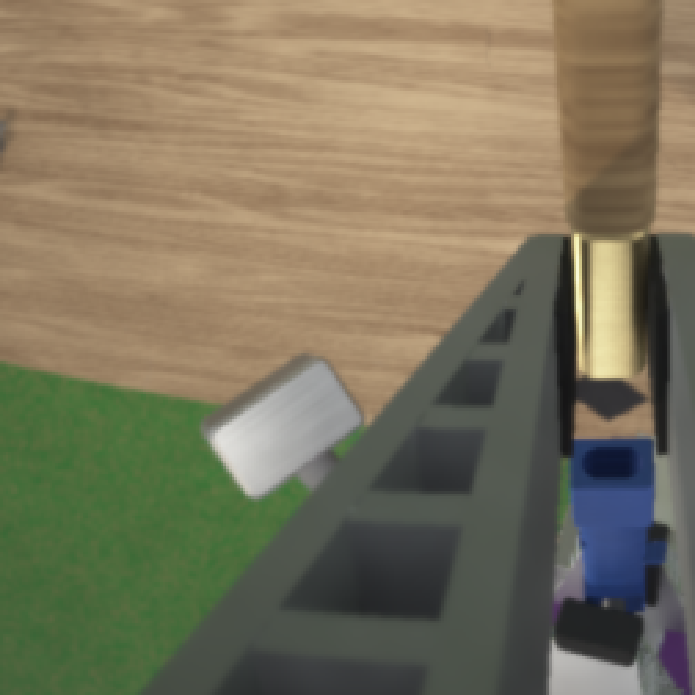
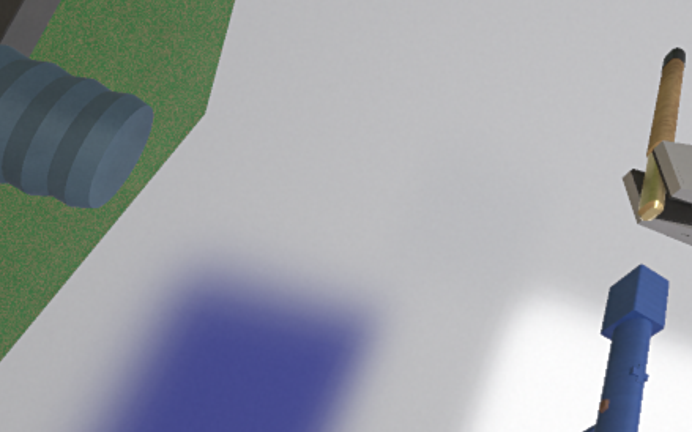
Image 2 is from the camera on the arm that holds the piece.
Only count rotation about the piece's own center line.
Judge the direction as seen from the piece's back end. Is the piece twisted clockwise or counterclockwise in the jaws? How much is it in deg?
clockwise, 16°
